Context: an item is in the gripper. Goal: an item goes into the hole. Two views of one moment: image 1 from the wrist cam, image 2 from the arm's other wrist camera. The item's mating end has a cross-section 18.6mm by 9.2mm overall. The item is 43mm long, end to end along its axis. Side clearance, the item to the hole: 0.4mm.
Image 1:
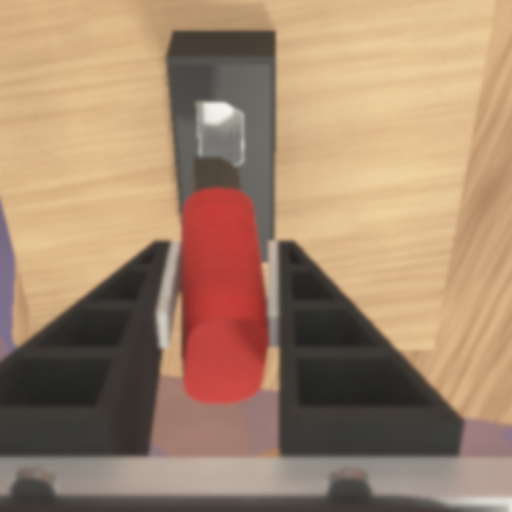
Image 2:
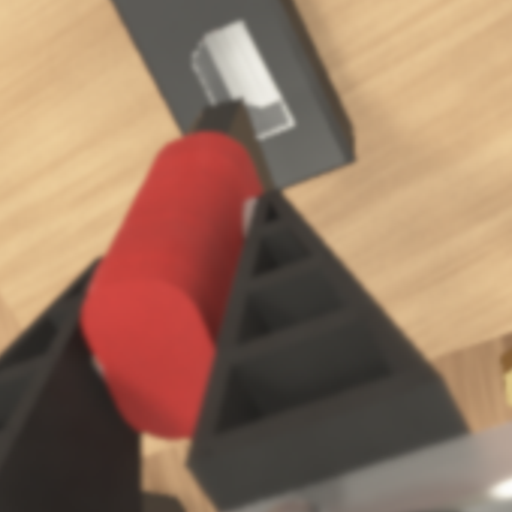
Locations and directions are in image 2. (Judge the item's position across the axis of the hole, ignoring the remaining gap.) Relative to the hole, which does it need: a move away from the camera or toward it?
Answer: toward

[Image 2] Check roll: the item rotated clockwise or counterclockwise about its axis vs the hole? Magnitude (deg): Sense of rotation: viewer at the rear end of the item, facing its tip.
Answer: Clockwise, 6.5°

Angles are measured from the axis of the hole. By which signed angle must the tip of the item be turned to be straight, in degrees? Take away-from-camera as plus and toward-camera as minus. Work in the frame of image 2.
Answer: +3.0°

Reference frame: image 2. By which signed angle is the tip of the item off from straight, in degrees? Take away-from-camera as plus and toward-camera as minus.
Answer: -3.0°

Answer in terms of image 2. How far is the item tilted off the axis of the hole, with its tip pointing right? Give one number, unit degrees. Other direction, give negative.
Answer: 6.0

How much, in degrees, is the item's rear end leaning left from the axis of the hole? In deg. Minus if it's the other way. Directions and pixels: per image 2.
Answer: 6.0

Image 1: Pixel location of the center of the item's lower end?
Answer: (213, 192)

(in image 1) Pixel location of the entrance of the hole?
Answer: (220, 137)

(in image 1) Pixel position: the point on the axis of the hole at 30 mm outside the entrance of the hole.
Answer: (211, 221)

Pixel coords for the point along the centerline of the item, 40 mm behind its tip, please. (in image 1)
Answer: (225, 348)

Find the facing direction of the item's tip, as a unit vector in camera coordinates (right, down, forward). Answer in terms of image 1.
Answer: [-0.12, -0.54, 0.84]

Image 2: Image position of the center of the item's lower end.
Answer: (233, 160)

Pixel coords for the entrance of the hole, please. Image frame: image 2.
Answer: (238, 84)

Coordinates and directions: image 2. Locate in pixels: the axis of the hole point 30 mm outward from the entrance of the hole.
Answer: (223, 173)

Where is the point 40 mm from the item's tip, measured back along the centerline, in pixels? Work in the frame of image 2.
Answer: (164, 345)

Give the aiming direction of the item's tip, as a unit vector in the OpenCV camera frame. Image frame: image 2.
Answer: [0.15, -0.38, 0.91]

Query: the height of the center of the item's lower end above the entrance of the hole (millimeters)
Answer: 23 mm

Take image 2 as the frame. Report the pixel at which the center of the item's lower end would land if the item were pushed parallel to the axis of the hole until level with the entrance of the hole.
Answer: (244, 94)

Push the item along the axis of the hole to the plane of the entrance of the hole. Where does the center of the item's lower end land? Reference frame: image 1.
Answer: (220, 131)

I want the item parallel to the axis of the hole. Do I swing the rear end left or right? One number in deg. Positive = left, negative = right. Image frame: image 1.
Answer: 6.7

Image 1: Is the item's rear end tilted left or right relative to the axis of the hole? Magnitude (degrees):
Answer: Right, 6.7°
